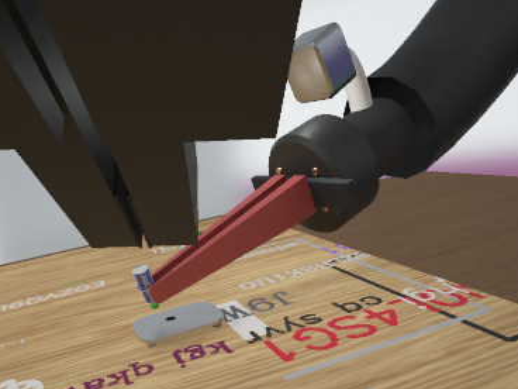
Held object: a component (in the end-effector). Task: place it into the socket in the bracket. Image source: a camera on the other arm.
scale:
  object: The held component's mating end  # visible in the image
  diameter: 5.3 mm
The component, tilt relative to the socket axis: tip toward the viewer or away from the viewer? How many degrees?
11° away
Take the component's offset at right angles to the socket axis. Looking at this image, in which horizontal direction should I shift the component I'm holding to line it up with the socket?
To the right.
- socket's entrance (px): (170, 318)
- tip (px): (155, 306)
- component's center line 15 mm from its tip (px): (146, 285)
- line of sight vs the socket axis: 66°
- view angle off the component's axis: 58°
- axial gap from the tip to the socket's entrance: 8.5 mm
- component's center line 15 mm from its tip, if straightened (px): (150, 282)
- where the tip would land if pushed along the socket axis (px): (157, 319)
